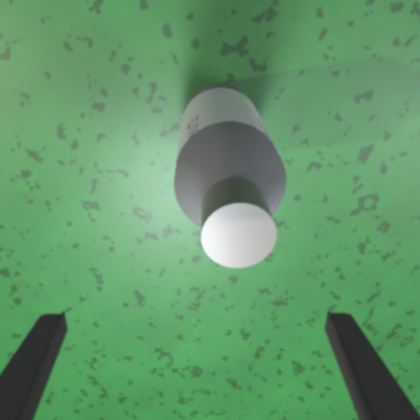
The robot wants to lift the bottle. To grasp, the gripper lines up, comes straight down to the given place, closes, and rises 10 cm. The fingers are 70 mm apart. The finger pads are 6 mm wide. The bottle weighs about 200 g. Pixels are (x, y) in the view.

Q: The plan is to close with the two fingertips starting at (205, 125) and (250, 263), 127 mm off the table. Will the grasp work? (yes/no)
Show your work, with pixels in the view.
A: Way in: clear.
The fingers overlap it by 32 mm from their tips.
Width at the pads: 34 mm
Once gripped, the pads press on it about 30° from head-on.
Weight: about 200 g
Center of mass: (224, 154), 1 mm horizontally from the middle of where it's gripped
The pads can hold that.
Answer: yes
